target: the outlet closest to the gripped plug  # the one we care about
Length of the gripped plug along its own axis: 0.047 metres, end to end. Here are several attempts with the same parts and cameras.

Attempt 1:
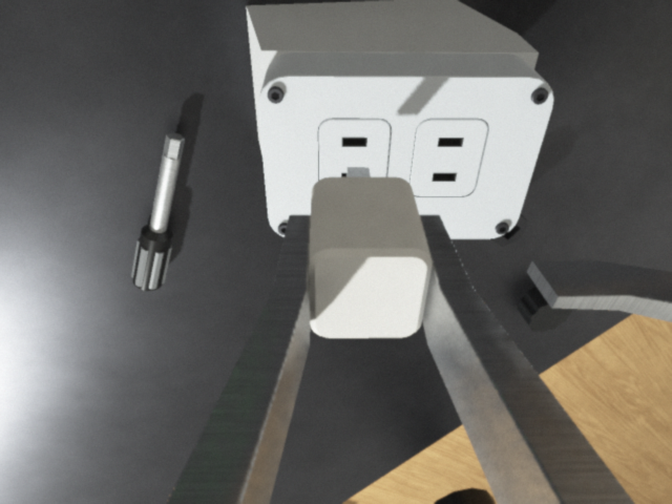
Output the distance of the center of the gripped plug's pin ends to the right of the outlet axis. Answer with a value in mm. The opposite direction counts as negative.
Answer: +0.1
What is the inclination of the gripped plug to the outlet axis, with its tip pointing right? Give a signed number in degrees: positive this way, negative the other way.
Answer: 0
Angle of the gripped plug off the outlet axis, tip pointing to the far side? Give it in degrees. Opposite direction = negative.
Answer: 0
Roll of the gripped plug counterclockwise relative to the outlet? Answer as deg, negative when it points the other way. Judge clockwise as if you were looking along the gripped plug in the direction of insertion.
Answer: 0
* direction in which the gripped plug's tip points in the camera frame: [-0.02, -0.63, 0.78]

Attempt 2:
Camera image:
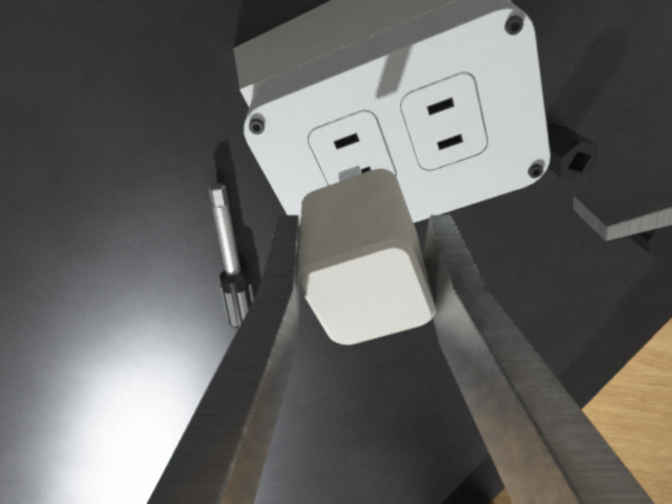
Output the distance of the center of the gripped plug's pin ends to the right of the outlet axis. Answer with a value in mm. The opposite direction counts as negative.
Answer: +0.2
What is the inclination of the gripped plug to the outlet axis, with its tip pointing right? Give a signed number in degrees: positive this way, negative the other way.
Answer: 0
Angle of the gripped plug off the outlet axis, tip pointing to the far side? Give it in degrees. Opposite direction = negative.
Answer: 0
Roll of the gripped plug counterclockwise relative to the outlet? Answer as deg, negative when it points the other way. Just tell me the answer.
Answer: 0
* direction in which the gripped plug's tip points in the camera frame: [-0.02, -0.63, 0.78]

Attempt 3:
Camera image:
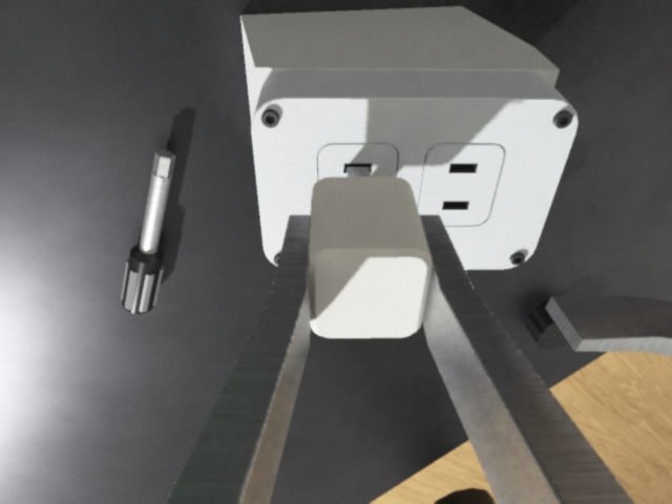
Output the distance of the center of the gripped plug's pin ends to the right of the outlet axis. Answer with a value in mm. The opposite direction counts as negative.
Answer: 0.0
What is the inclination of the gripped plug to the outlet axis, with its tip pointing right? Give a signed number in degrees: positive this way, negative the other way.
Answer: 0
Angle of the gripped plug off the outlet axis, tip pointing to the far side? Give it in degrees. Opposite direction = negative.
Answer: 0
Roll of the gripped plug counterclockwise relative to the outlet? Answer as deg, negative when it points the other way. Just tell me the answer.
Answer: 0
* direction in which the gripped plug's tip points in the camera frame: [-0.02, -0.63, 0.78]

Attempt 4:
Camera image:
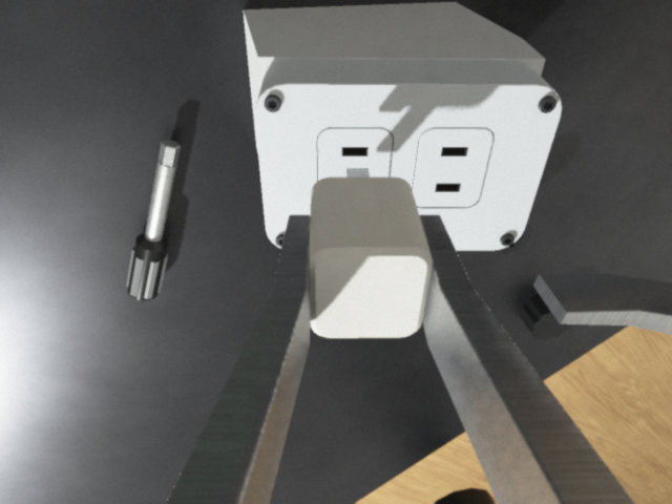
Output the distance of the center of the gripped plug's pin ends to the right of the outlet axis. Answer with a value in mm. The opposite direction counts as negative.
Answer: 0.0
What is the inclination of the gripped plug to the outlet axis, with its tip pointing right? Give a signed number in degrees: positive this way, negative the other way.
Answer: 0
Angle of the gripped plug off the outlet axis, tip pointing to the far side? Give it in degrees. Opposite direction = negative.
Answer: 0
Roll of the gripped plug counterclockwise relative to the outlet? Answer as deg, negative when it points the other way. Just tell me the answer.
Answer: 0
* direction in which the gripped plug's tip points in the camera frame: [-0.03, -0.62, 0.78]

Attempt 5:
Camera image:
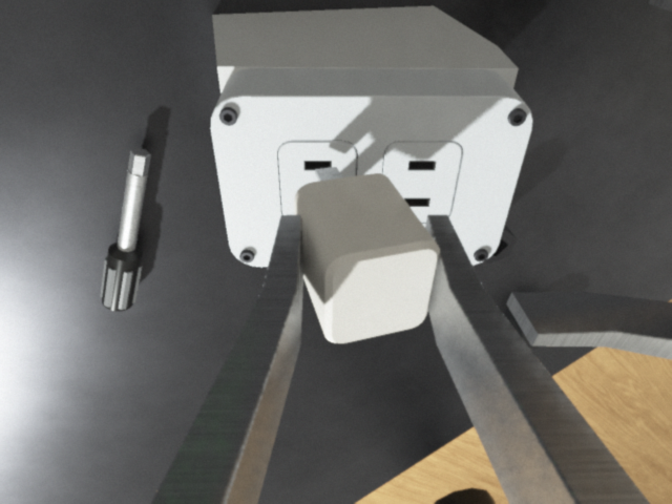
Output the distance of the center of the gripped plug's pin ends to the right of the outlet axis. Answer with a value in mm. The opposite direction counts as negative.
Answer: +2.2
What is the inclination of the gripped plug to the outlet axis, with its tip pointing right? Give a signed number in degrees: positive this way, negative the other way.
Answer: -15
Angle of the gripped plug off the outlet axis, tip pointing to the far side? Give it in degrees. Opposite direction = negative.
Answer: 0
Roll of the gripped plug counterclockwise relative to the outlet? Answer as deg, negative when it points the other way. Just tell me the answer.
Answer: 0
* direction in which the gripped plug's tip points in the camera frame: [-0.29, -0.61, 0.74]

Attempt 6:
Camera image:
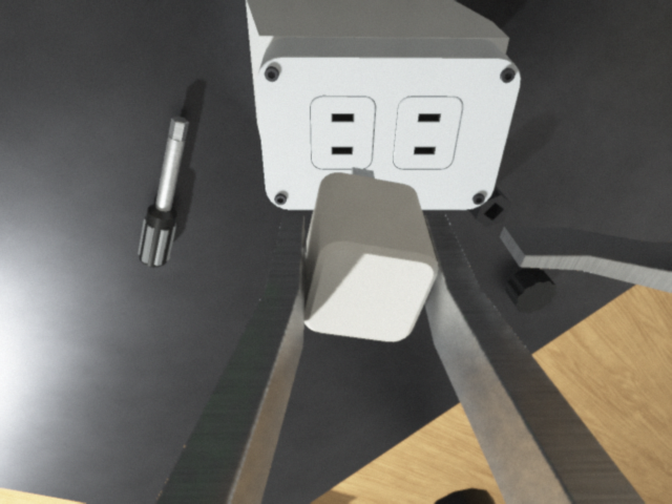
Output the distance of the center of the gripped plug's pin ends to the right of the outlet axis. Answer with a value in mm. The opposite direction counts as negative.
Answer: +3.1
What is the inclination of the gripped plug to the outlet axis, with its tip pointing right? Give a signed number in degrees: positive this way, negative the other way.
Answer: 0
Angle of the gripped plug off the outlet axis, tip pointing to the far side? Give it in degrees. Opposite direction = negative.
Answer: +1
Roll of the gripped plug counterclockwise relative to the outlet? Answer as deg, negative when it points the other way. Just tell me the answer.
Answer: -12
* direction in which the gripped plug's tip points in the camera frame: [-0.02, -0.62, 0.79]
